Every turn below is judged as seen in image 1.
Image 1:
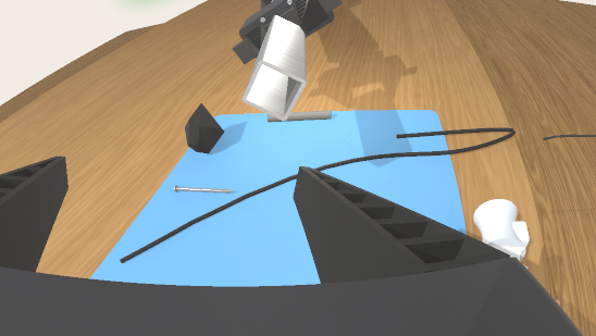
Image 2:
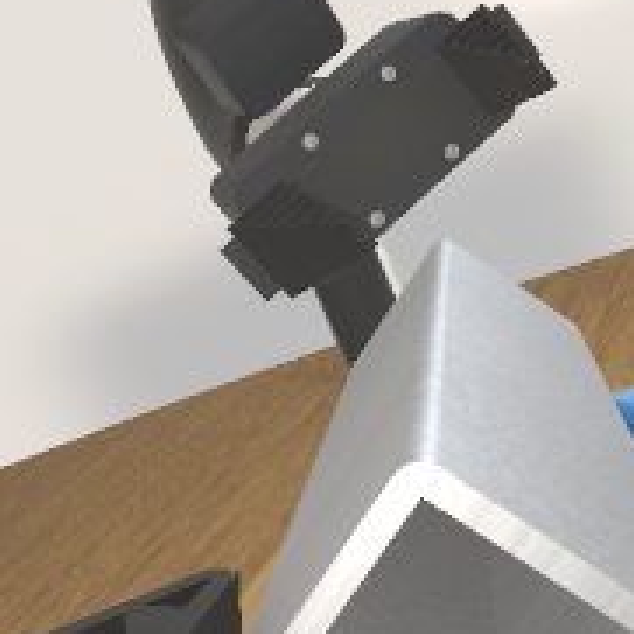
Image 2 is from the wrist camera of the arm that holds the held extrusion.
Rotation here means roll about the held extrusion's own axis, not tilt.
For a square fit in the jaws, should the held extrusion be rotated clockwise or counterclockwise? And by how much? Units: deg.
32° clockwise
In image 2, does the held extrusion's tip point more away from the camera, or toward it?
away
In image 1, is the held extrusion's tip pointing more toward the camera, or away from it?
toward
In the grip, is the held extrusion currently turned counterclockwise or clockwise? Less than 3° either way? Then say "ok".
counterclockwise
